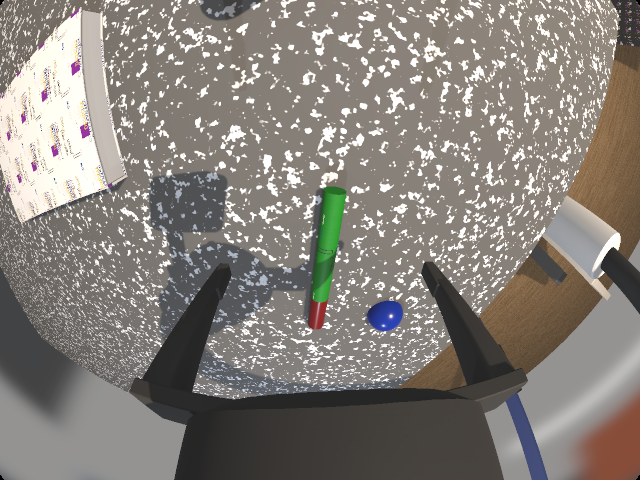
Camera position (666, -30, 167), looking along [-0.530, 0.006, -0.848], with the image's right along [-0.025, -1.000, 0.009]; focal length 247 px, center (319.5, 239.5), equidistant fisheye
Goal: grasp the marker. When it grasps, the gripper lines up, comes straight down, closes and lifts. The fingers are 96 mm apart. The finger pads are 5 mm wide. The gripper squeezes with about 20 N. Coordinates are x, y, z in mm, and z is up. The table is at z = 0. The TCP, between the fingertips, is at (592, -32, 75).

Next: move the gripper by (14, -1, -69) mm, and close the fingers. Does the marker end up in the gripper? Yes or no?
Yes

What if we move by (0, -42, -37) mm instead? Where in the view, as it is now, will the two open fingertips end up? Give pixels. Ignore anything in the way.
(314, 229) and (457, 229)

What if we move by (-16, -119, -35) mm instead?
(431, 249) and (525, 246)
